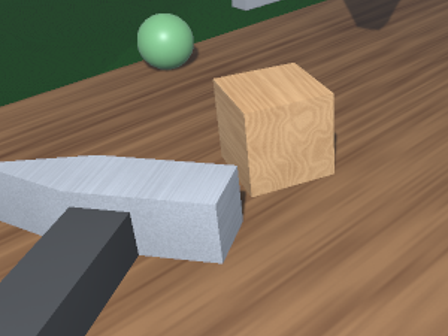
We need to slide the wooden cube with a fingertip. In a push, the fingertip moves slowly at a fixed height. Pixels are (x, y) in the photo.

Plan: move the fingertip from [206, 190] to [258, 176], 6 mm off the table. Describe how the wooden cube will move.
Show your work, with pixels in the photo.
In the photo, it goes mostly right.
The center of mass is at [274, 126]. Projected to the push's height, it's at [275, 155].
The push's line passes below the center of mass.
Pushing right, below the center of mass, turns it counterclockwise.
Answer: It slides, and turns counterclockwise by about 30° (seen from above).
